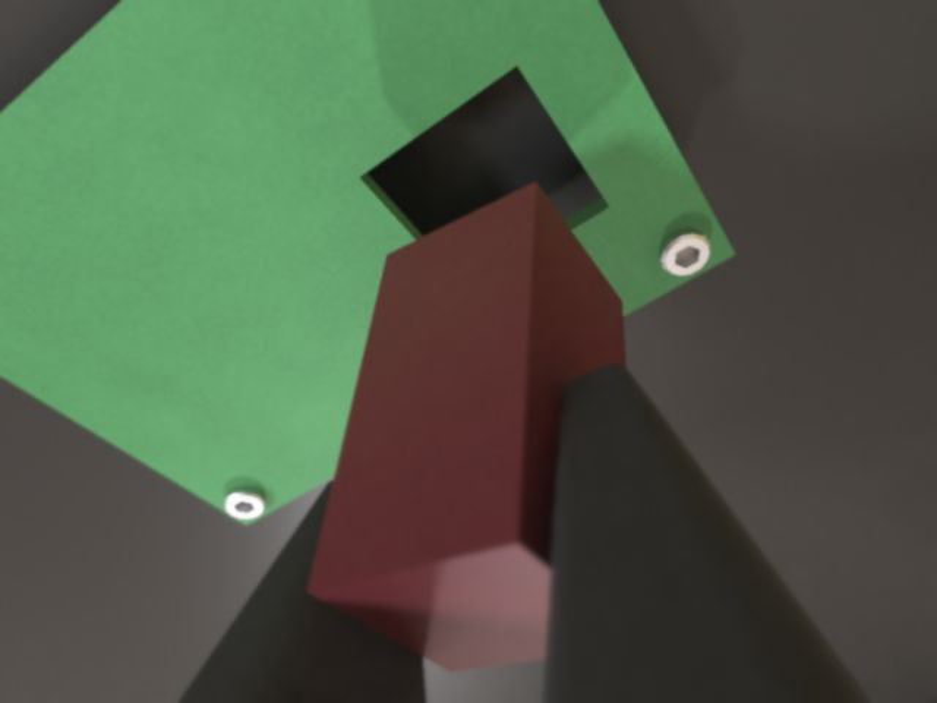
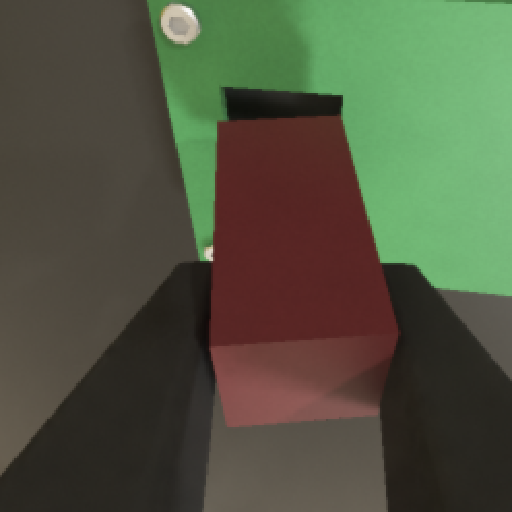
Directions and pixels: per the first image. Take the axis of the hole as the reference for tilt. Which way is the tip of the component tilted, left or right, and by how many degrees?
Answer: Right, 12 degrees
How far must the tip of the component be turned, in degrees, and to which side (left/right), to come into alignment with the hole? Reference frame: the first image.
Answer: 12 degrees, left
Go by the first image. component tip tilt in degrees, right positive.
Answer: 12
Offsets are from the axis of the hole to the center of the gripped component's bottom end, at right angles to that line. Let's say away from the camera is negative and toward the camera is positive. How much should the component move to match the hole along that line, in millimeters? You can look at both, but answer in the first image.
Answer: +4 mm
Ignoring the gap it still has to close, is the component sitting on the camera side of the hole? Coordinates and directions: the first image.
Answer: No
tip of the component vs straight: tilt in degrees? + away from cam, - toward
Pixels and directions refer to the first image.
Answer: -6°
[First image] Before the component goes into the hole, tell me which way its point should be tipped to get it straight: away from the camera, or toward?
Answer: Away
